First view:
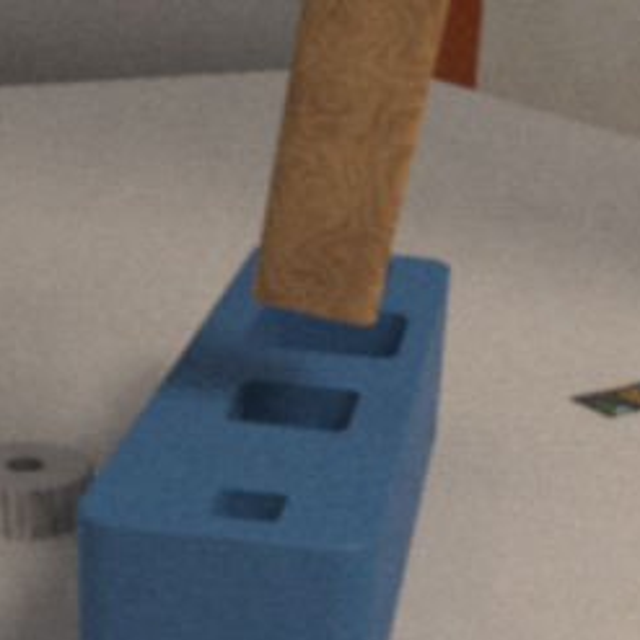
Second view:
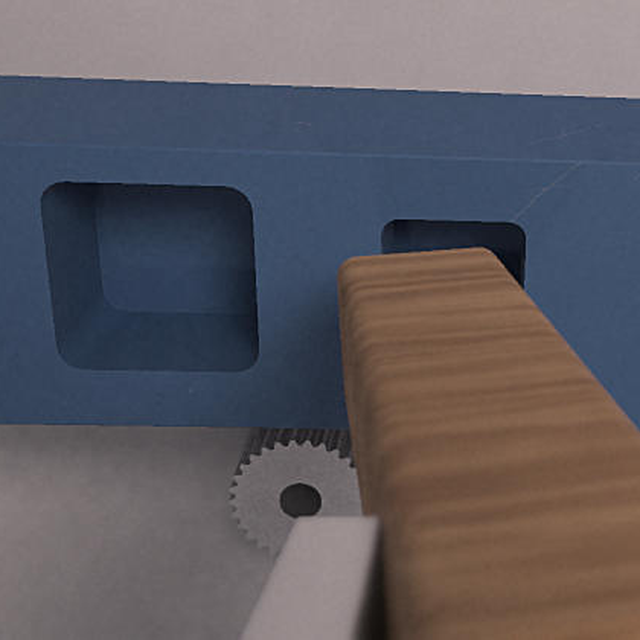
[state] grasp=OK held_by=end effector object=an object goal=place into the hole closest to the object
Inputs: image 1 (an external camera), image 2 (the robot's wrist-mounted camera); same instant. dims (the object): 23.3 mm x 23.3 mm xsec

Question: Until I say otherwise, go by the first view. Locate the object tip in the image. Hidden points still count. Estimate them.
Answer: (318, 284)

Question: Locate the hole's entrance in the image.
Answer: (294, 405)

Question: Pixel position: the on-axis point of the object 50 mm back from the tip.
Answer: (371, 25)

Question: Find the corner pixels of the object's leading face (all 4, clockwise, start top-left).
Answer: (266, 243), (383, 271), (373, 328), (248, 299)

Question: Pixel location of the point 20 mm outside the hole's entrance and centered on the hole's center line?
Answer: (298, 304)

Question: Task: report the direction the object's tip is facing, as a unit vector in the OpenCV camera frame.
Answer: [-0.21, 0.76, 0.61]

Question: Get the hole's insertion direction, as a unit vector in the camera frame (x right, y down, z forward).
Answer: [-0.08, 0.88, 0.46]

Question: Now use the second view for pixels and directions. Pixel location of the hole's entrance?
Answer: (453, 287)

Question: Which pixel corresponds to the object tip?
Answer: (421, 329)

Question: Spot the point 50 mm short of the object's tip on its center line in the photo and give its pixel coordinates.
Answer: (476, 460)

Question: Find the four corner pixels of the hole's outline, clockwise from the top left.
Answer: (381, 218), (526, 222), (521, 352), (382, 349)

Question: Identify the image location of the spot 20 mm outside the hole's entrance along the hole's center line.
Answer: (447, 339)

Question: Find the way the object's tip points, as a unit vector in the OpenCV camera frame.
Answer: [-0.24, -0.19, 0.95]

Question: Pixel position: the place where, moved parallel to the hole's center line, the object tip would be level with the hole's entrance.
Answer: (430, 270)

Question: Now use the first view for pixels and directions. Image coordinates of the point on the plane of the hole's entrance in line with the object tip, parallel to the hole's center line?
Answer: (312, 400)

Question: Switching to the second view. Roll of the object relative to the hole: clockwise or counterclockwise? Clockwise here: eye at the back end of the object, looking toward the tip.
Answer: Counterclockwise

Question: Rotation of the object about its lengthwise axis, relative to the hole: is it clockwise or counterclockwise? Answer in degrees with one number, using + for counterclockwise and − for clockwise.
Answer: 2.9

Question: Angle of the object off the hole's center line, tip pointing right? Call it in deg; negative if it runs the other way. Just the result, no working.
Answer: -9.1

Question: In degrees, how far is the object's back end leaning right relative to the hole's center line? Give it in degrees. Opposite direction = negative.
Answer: 9.1

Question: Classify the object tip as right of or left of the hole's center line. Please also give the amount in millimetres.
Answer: Left, 4.0 mm

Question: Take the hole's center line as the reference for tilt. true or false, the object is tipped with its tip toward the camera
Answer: false

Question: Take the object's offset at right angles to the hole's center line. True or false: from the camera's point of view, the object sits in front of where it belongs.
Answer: True

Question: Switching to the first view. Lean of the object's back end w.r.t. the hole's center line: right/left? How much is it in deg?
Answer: Right, 7.6 degrees
